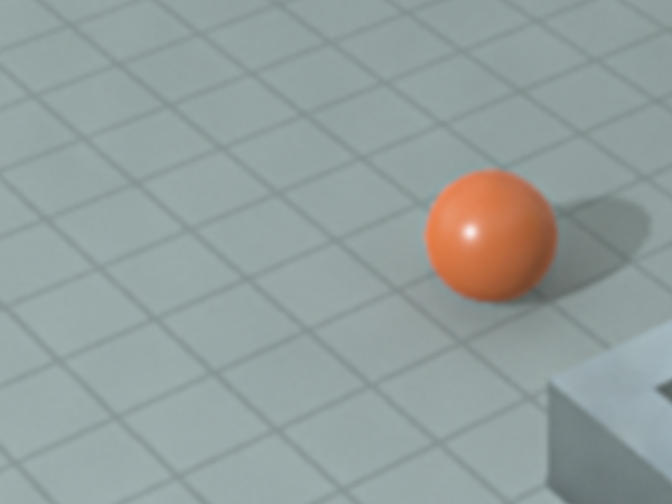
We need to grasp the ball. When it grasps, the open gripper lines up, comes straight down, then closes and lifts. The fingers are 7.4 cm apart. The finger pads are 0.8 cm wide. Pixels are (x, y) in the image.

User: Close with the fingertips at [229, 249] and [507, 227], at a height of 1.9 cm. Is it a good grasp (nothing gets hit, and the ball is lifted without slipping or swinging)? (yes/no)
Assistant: no
